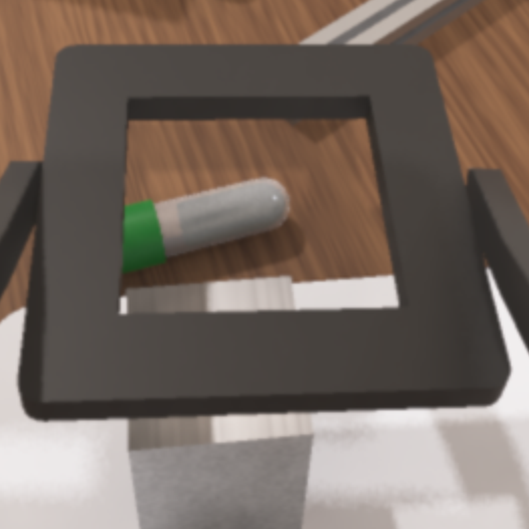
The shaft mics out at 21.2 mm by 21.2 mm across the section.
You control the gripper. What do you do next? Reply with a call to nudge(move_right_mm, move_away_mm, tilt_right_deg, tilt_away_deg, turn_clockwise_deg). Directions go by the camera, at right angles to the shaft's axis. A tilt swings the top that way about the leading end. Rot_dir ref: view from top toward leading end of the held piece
nudge(-4.6, -8.7, -2, 0, -3)
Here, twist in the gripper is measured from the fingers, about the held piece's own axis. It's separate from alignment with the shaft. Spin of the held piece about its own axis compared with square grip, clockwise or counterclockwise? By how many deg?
counterclockwise, 4.1°
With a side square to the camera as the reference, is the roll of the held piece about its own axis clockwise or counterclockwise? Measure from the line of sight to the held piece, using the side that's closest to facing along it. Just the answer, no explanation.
counterclockwise
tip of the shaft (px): (215, 357)
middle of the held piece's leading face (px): (254, 216)
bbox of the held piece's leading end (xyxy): [18, 67, 507, 424]
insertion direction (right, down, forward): [-0.03, 0.72, 0.69]
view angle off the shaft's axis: 29.1°
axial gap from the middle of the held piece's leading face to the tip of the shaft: 17 mm
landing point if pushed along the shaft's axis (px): (252, 295)
